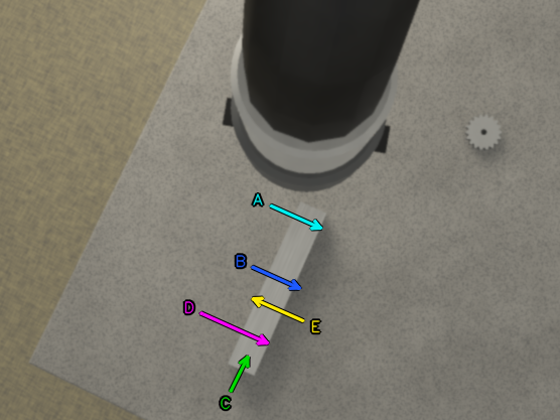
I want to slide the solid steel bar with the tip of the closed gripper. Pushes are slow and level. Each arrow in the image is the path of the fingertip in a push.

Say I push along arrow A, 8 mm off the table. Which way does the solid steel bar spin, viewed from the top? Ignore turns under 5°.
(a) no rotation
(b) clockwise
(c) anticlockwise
b
